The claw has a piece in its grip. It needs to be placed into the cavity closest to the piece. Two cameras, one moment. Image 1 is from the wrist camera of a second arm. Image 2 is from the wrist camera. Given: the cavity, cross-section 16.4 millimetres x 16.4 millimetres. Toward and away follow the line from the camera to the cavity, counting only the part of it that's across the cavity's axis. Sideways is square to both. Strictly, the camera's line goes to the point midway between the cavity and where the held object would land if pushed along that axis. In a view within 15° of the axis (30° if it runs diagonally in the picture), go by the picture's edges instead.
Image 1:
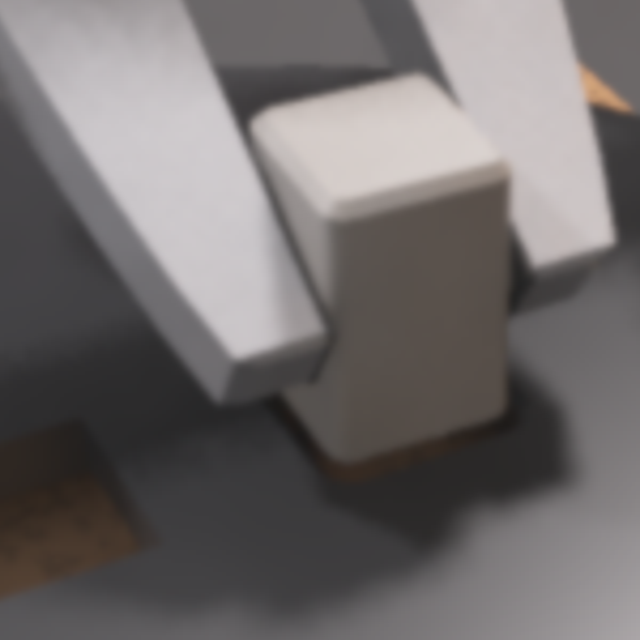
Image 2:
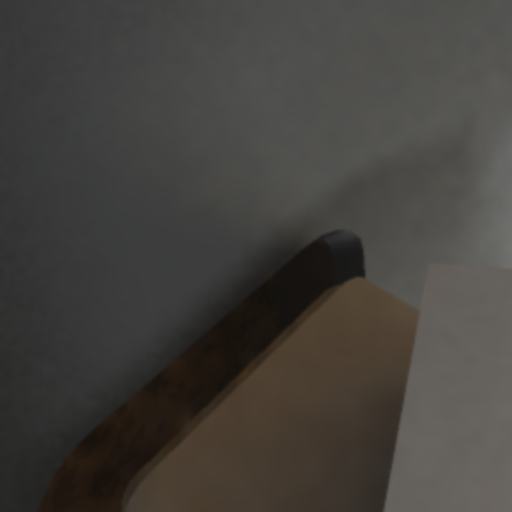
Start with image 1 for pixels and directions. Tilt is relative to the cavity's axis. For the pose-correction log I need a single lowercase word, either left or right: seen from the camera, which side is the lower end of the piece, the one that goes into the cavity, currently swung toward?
left
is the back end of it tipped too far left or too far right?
right
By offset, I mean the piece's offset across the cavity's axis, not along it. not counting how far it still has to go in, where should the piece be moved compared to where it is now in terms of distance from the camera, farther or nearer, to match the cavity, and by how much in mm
farther, 1.0 mm
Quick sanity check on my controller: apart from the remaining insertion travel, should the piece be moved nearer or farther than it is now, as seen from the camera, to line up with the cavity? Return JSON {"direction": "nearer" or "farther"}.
{"direction": "farther"}
